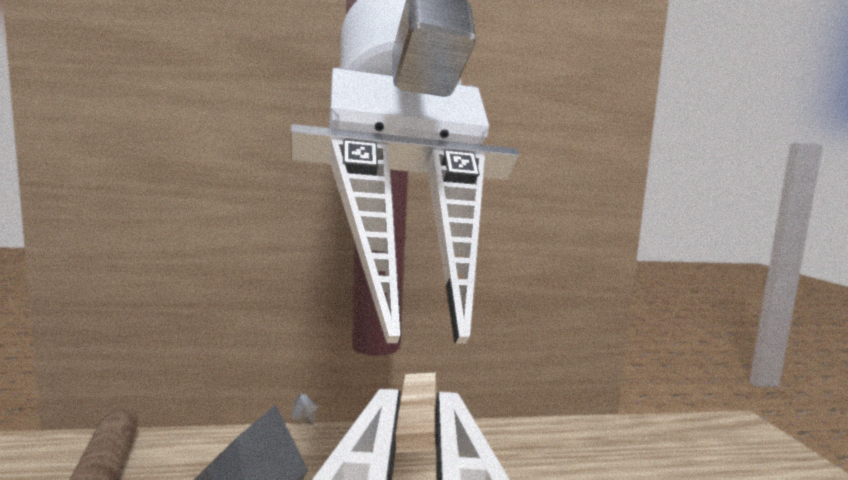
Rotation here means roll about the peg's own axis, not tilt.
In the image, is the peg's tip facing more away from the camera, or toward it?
away
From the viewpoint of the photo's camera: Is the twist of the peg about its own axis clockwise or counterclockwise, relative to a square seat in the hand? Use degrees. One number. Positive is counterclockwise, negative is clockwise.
7
